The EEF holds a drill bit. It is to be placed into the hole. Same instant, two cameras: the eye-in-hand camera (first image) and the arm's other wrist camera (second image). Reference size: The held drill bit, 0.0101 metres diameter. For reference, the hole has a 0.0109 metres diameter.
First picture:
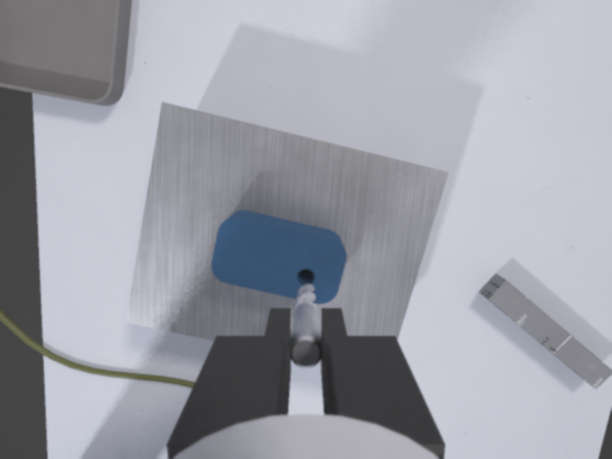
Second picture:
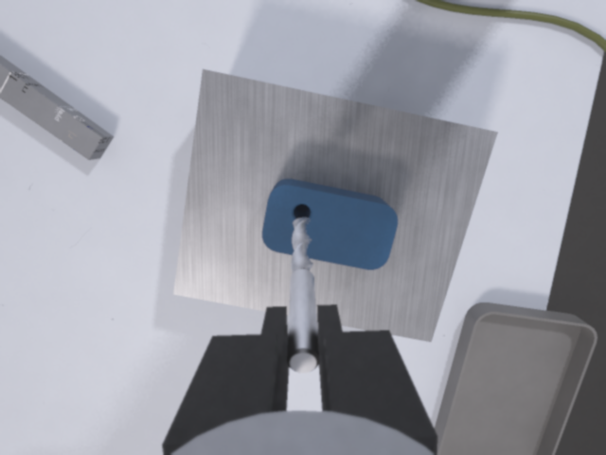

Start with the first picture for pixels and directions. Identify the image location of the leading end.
(306, 289)
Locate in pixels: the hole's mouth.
(305, 278)
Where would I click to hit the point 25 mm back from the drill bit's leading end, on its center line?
(306, 298)
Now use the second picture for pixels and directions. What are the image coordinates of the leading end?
(301, 221)
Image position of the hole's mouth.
(302, 212)
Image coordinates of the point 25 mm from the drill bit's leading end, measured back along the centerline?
(301, 240)
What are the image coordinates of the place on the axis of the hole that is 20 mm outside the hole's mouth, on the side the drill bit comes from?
(301, 220)
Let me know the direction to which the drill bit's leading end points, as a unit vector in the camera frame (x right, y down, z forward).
[-0.01, -0.41, 0.91]
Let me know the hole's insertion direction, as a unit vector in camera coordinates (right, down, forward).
[0.00, -0.25, 0.97]
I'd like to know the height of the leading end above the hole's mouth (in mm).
22.4
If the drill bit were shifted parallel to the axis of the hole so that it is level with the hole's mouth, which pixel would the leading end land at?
(302, 213)
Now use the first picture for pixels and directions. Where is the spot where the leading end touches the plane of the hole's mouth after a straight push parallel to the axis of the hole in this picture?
(305, 277)
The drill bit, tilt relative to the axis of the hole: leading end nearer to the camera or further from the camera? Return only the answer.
Further
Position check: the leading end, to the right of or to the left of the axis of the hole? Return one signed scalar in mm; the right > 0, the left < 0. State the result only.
0.1
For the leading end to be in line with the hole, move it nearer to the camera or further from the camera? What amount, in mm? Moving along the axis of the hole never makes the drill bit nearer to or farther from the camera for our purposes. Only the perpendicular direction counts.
0.2 mm further
